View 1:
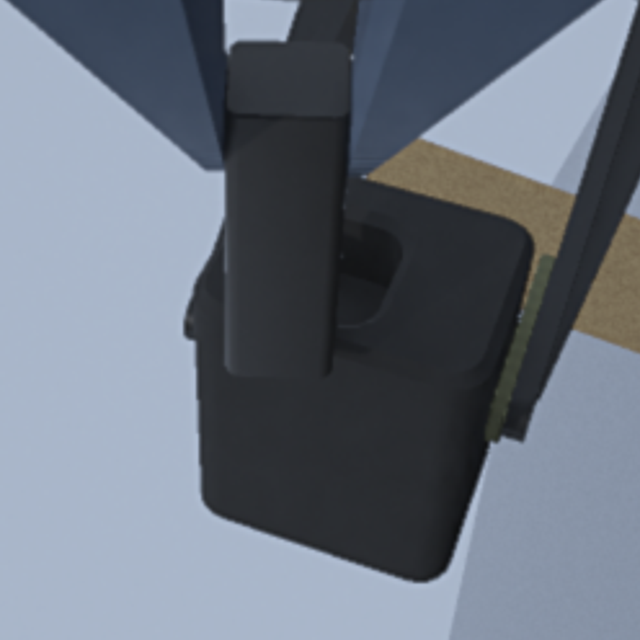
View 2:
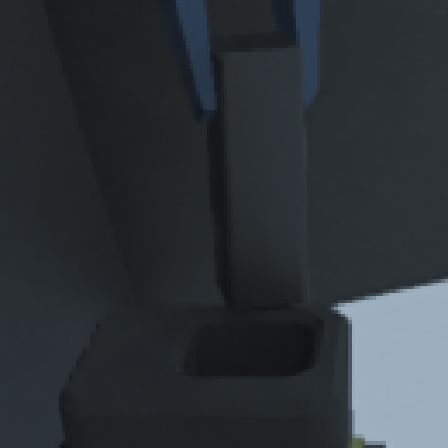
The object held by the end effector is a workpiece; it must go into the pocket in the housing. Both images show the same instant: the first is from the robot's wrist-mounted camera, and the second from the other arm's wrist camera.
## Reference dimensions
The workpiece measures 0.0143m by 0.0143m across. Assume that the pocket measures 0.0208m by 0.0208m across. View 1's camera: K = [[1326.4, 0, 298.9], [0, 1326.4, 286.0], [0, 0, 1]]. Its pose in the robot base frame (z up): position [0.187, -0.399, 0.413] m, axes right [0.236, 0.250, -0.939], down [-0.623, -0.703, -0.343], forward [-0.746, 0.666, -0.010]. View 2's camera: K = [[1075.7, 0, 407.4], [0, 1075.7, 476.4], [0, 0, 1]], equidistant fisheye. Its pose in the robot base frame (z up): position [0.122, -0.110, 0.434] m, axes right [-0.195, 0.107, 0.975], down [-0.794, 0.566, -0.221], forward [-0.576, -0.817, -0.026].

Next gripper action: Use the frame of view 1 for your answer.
Roll the workpiece 20 degrees clockwise, as seen from its rear end. Shift the workpiece 5.6 mm to the right and 16.8 mm further from the camera. Then push it straight in.
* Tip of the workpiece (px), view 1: (280, 338)
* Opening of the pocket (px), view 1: (323, 257)
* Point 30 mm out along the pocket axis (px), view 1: (334, 95)
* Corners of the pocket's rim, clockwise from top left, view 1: (282, 193), (412, 229), (369, 326), (230, 285)
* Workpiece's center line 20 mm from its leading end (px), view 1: (283, 234)
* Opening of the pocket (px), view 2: (248, 341)
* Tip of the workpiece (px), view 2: (261, 291)
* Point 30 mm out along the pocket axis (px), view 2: (238, 165)
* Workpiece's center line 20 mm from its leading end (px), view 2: (256, 184)
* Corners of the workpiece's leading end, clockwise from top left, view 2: (214, 281), (290, 270), (311, 302), (229, 314)
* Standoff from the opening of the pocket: 0.8 mm
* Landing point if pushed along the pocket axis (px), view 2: (261, 295)
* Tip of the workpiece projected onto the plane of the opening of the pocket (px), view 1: (280, 342)
